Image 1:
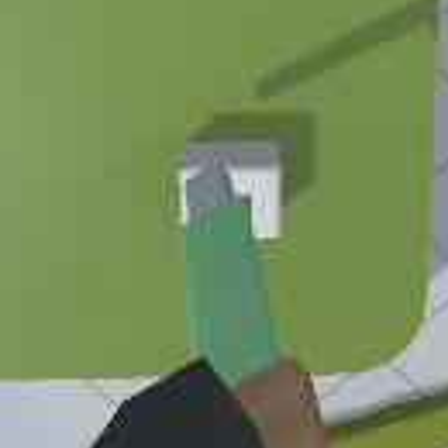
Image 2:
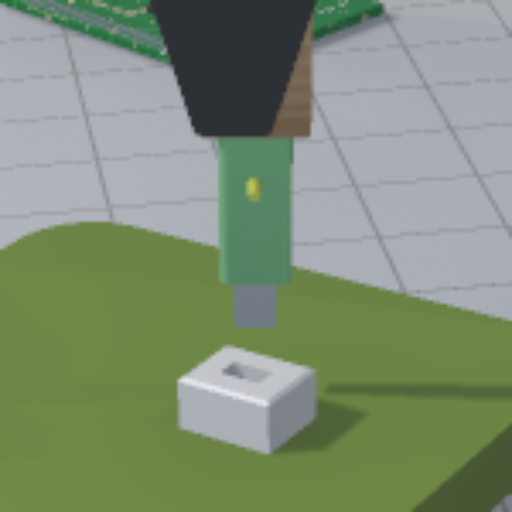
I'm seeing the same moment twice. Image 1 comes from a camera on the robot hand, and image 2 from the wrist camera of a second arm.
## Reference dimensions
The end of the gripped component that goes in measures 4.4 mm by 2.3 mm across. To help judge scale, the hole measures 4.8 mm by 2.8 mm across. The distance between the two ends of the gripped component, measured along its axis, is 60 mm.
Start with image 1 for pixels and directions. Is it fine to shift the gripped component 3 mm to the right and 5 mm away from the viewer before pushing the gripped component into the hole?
Not yet. Tilt the gripped component's tail end 9° to the left and 11° toward the viewer, pivoting on its tip. Roll it 31° clockwise, as seen from its tail end. Then make that move, and push it straight in.

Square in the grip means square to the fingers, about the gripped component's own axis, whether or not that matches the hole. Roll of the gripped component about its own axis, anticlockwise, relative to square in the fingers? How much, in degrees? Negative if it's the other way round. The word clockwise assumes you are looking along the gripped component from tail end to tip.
-1

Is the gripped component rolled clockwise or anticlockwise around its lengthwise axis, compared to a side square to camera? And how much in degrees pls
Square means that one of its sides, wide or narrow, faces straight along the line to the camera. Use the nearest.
25° anticlockwise
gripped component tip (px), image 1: (207, 176)
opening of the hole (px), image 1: (230, 205)
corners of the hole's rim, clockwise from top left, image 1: (208, 195), (252, 194), (252, 216), (209, 216)
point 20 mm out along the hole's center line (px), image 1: (227, 335)
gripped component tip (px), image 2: (255, 320)
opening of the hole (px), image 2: (246, 372)
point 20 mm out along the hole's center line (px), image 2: (242, 194)
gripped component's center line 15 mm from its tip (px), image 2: (255, 208)
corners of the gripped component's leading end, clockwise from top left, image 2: (237, 314), (274, 314), (273, 327), (237, 326)
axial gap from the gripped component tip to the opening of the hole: 3 mm
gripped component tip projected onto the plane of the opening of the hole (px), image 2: (256, 346)
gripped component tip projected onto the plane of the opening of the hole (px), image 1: (208, 161)
